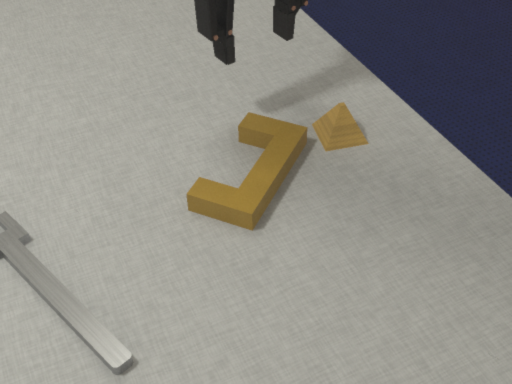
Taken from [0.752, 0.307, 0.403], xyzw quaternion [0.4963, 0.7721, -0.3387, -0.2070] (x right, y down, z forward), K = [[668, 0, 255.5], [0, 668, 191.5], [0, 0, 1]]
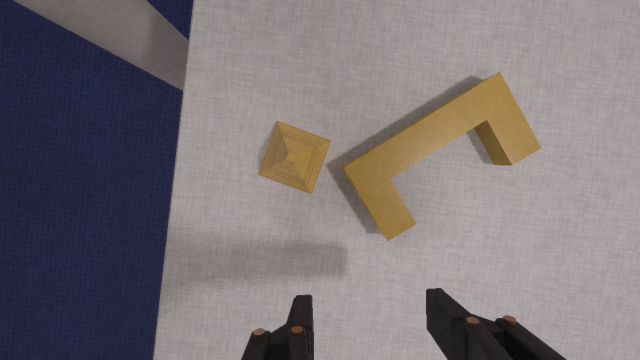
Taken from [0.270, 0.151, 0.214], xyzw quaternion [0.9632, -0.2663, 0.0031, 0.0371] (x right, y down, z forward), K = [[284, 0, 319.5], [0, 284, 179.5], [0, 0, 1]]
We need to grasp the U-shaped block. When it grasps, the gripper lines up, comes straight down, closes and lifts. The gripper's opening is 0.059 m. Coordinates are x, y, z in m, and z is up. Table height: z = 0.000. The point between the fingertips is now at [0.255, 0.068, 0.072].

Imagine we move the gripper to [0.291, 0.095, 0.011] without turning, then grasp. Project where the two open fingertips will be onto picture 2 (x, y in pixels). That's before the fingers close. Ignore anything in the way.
[336, 213] and [417, 210]

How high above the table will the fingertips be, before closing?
0.011 m

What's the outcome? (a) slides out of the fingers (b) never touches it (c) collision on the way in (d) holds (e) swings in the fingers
d
